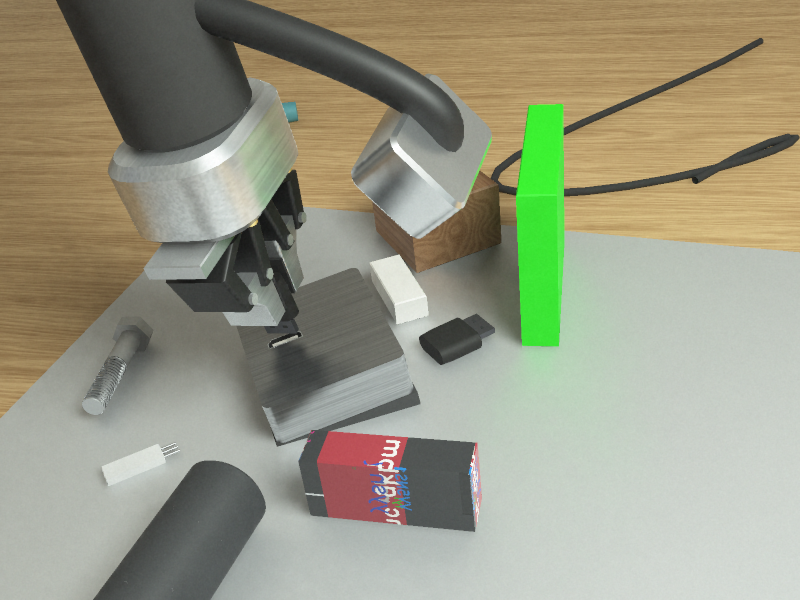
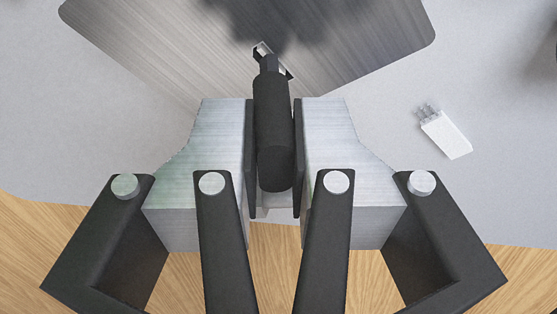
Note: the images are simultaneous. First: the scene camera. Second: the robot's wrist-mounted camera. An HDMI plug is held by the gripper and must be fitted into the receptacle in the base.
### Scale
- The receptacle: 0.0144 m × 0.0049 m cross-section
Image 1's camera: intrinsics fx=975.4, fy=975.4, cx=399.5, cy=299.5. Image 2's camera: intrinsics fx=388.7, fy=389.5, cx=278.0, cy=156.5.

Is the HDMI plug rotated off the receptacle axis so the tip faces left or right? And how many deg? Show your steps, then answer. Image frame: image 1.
Tip at (284, 330)
10 mm back along its center line: (275, 313)
If it were straight, that would be at (277, 311)
The difference has a component of 1.8 px left
At about 2.43 px/mm, that's 1.8 / 2.43 = 0.7 mm
Its rear end leans asin(0.7 / 10) = 4° that way, so its tip points right
Answer: right, 4 degrees
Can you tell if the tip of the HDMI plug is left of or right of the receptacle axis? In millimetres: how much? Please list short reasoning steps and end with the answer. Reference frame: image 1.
Tip at (284, 330), receptacle at (284, 339)
Gap along the axis ≈ 4.5 mm
Pushed straight in, it lands at (287, 338)
Its miss has a component of 2.6 px right
Scale that way ≈ 2.38 px/mm
Offset = 2.6 / 2.38 = 1.1 mm
Answer: right, 1.1 mm
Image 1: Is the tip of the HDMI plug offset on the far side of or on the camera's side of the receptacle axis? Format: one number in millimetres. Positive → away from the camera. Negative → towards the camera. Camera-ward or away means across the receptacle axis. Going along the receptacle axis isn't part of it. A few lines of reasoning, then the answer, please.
Image 1: tip at (284, 330), receptacle at (284, 339)
Image 2: tip at (268, 74), receptacle at (271, 65)
Let g be the gap along the axis, d the offset away from image 1's camera, and s the offset to the right in image 1
s ≈ 1.1 mm
In image 1 it looks 3.6 mm out along the axis: 0.81 g + 0.59 d = 3.6
In image 2 it looks -0.7 mm across the axis (right is positive): -0.8 d - 0.61 s = -0.7
Solving: g = 4.4 mm, d = 0.0 mm
Answer: 0.0
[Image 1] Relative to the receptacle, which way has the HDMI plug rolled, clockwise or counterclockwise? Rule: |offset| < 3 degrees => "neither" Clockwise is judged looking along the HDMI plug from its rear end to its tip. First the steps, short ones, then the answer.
Across its tip, its midline runs from (269, 329) to (298, 330)
Matched to the receptacle, that would run from (268, 336) to (299, 323)
So it's rolled about 36° clockwise
Answer: clockwise
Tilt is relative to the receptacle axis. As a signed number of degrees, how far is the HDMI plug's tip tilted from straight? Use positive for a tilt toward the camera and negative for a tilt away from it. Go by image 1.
-3°
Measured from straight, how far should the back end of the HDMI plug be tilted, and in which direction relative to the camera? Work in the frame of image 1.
3°, away from the camera
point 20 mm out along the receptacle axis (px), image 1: (271, 302)
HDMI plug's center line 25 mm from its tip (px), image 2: (274, 154)
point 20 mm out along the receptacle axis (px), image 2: (269, 122)
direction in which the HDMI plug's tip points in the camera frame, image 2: [-0.07, -0.83, 0.55]
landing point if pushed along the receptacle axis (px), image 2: (269, 62)
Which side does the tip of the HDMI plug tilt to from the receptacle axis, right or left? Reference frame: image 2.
left
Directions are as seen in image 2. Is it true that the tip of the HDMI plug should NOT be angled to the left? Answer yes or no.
yes
